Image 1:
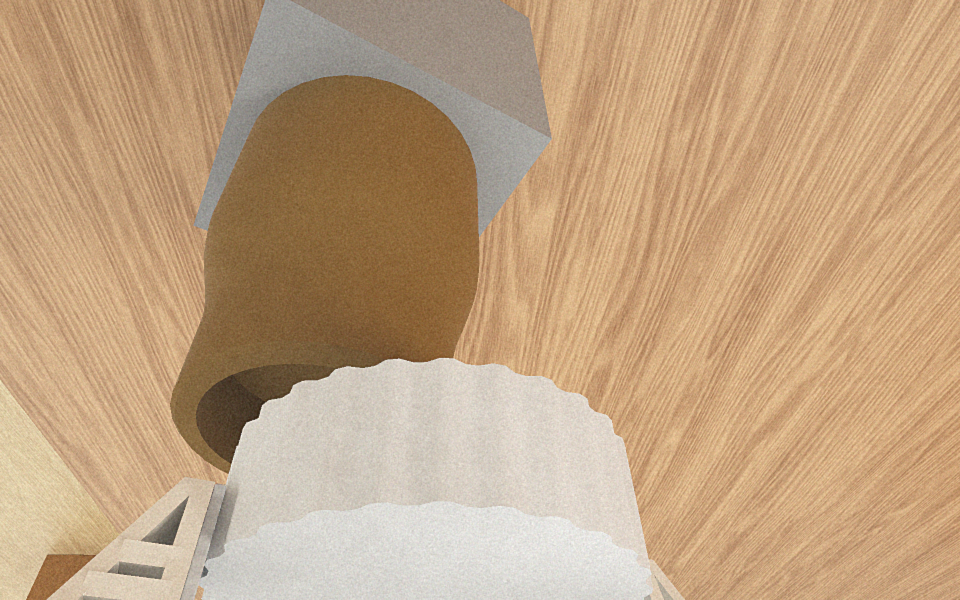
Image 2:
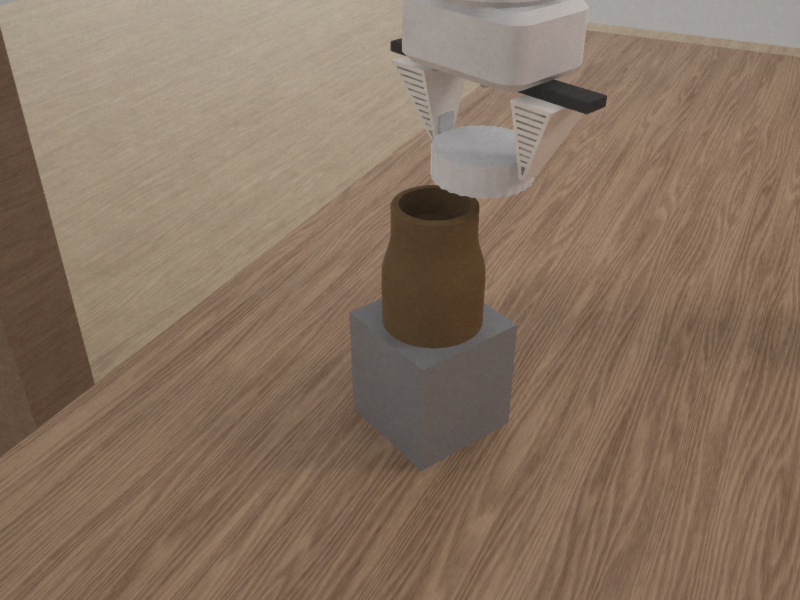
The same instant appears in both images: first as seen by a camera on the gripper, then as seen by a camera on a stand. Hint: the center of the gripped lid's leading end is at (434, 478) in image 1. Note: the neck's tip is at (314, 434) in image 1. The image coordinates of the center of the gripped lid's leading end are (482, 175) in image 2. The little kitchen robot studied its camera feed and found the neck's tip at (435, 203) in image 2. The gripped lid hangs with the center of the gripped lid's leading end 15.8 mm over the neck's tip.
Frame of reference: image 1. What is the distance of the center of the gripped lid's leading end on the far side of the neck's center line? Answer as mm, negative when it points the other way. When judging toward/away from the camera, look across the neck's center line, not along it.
-16.3

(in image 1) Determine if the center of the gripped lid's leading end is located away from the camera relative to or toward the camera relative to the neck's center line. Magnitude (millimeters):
16.3 mm toward

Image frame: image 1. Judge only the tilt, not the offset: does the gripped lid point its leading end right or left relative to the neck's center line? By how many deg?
0°

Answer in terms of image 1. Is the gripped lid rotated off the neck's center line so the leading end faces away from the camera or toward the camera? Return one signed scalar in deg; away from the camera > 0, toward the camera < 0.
0
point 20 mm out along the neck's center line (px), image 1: (293, 544)
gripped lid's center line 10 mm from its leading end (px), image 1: (432, 544)
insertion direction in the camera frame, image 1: [-0.02, -0.71, 0.70]
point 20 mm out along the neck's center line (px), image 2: (435, 170)
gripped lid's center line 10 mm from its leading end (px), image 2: (483, 158)
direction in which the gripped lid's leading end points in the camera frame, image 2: [0.00, 0.84, 0.55]
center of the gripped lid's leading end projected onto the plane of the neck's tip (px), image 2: (480, 201)
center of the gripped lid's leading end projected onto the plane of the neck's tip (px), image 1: (437, 392)
